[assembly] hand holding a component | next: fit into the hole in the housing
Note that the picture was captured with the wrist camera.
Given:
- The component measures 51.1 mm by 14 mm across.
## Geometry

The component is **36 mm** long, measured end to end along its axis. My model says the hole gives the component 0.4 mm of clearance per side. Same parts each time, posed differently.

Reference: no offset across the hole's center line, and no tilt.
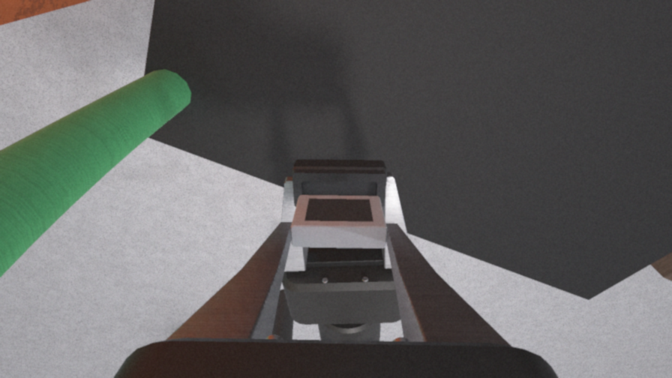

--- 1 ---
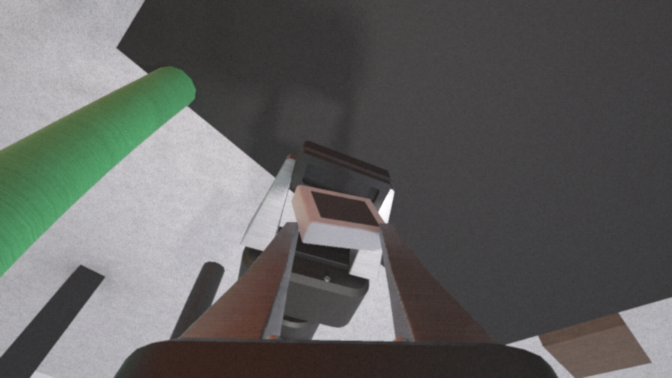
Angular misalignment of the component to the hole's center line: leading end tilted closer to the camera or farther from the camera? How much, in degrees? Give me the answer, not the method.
6.9° closer
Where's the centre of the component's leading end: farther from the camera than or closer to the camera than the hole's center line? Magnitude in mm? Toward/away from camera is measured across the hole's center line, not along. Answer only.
2.1 mm farther
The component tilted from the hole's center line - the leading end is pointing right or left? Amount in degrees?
16.8° left
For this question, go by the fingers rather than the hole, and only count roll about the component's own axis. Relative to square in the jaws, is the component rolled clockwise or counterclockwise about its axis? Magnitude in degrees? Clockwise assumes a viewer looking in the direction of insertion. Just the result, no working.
22.2° clockwise
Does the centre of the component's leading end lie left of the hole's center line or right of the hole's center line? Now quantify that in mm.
5.5 mm left
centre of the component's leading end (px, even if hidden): x=332, y=201
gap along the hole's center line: 17.7 mm

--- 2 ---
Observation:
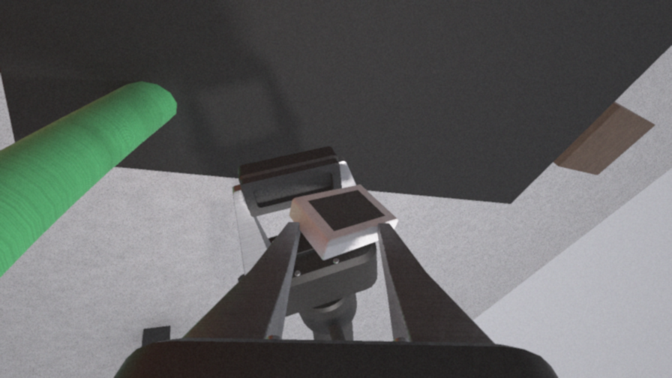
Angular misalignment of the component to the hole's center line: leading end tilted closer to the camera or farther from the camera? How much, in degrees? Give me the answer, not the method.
13.4° closer
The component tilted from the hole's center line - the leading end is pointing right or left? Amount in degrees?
15.8° left
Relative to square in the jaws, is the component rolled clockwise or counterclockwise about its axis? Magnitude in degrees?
16.5° clockwise
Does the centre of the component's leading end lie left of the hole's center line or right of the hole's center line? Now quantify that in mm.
16.7 mm right
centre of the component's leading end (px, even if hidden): x=326, y=199
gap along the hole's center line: 20.9 mm

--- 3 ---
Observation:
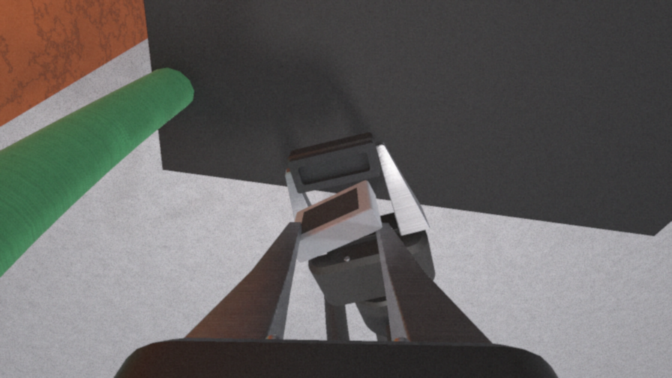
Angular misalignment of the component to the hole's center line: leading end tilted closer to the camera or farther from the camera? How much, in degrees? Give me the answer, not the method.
0.0°
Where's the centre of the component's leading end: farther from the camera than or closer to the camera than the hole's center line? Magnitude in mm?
8.6 mm farther
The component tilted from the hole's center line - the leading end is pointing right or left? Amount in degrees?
0.0°
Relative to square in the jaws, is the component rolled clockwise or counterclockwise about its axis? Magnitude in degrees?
28.4° counterclockwise
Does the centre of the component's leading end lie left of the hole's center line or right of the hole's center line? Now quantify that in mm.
1.9 mm right
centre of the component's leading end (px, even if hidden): x=335, y=204
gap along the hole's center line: 38.6 mm

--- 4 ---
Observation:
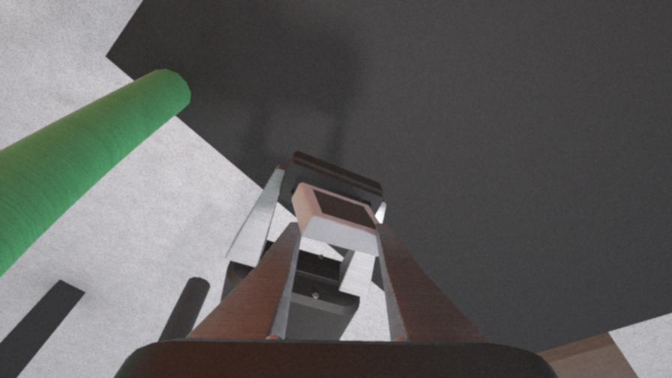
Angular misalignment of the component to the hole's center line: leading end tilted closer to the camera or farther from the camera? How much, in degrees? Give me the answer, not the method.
6.5° closer
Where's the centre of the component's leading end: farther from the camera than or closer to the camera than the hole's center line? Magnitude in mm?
0.1 mm farther
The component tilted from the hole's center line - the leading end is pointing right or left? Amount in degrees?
14.8° left
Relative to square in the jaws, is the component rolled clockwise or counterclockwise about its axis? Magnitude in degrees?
28.2° clockwise
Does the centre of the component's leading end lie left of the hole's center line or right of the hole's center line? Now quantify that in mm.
0.3 mm right
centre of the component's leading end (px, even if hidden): x=331, y=203
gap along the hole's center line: 7.2 mm

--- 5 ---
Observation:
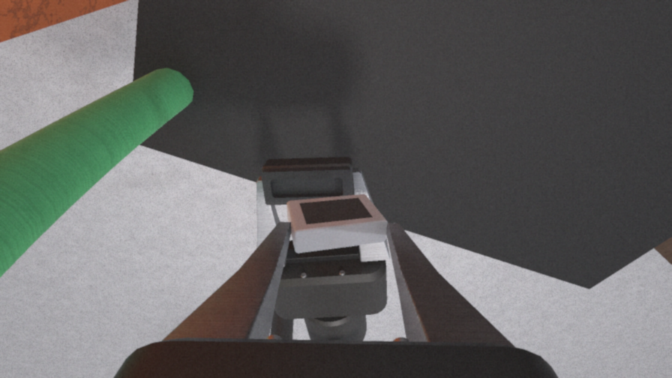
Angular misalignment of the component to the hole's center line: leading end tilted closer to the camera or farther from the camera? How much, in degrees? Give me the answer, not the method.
4.5° farther
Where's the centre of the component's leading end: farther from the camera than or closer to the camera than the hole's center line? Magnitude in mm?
3.7 mm closer
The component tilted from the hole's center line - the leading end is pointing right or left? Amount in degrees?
14.6° left
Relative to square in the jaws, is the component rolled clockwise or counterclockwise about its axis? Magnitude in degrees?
0.6° clockwise
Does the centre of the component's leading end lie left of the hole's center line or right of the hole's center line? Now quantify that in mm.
15.7 mm right
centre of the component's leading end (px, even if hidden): x=327, y=207
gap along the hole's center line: 30.2 mm

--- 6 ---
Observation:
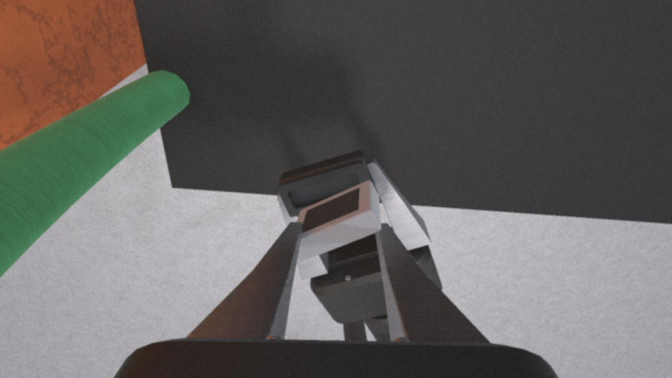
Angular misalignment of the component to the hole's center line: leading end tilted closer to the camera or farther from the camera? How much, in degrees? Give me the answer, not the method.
1.1° closer
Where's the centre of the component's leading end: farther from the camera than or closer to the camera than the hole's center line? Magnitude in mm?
5.1 mm closer
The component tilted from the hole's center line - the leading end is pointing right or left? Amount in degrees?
2.5° right
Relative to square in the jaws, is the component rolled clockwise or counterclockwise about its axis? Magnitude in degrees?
29.1° counterclockwise
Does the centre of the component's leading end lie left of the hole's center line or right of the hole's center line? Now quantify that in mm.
10.5 mm right
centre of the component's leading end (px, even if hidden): x=338, y=204
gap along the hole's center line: 25.3 mm
